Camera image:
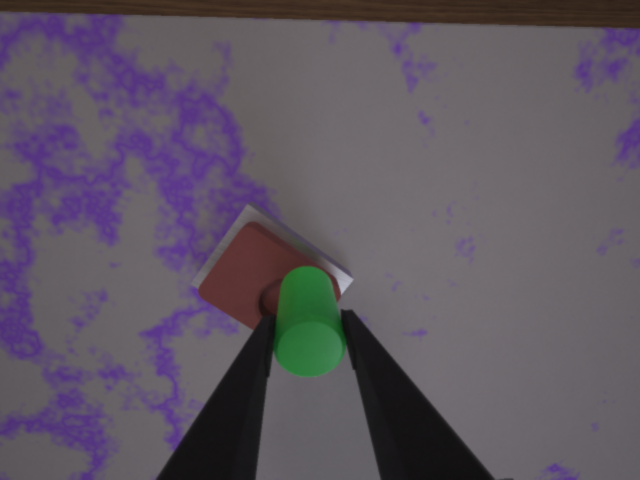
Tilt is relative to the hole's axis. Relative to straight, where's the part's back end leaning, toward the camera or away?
It's leaning away from the camera.
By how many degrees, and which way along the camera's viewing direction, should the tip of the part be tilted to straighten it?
3.1° away from the camera
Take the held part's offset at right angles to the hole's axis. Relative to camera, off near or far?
Near
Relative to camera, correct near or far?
Far
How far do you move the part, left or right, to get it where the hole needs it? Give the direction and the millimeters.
13.6 mm left
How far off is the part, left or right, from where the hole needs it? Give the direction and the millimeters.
13.6 mm right
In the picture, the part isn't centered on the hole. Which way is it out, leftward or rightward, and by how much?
Rightward, 13.6 mm
